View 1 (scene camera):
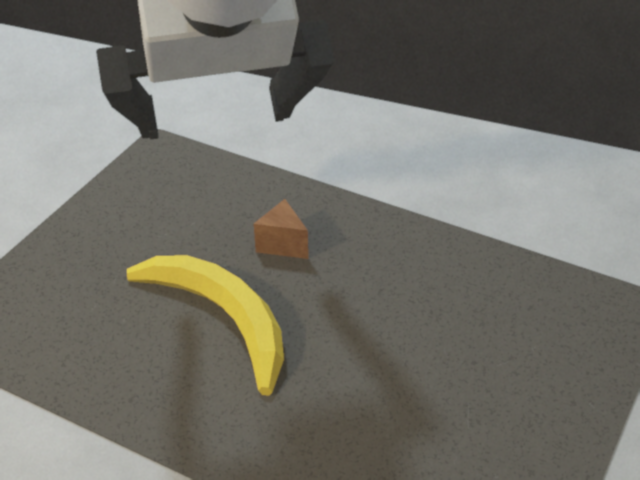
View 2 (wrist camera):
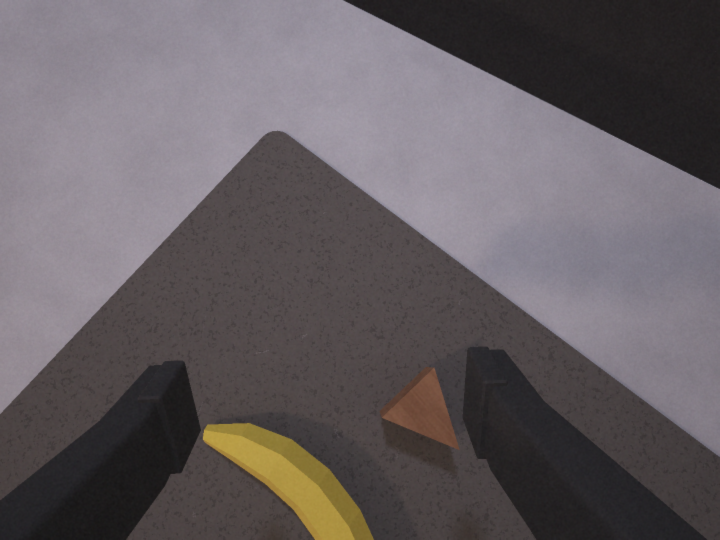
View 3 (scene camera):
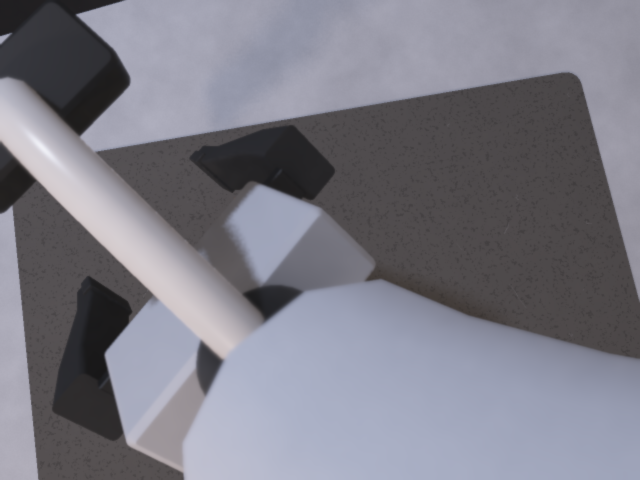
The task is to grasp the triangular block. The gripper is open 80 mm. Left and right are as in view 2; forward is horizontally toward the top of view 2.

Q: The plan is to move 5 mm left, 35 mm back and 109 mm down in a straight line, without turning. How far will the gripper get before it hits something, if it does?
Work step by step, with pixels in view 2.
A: Path of the gripper's tip: (329, 390) to (335, 445)
Height above the table: 116 mm to 7 mm
After 89 mm, a finger hits the triangular block at (440, 441).
Answer: About 89 mm
